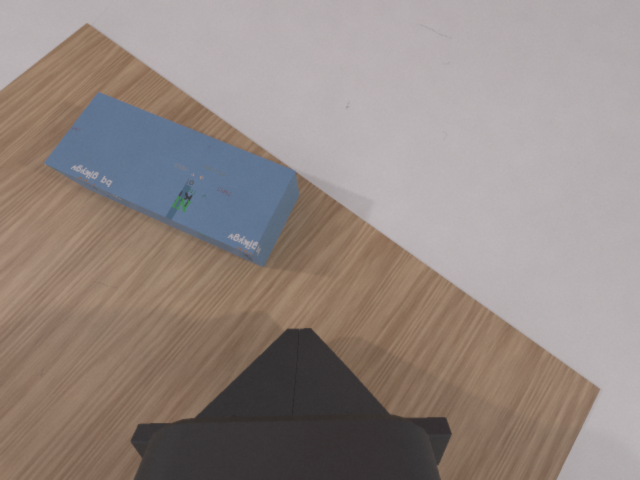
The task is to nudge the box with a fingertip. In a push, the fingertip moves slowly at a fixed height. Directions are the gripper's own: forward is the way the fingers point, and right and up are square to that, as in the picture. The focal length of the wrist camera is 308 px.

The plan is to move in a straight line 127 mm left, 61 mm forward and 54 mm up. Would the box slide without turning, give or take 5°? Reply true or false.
true

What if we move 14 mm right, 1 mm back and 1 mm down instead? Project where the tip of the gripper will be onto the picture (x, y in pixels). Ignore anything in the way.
[329, 337]

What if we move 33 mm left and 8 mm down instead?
[232, 346]
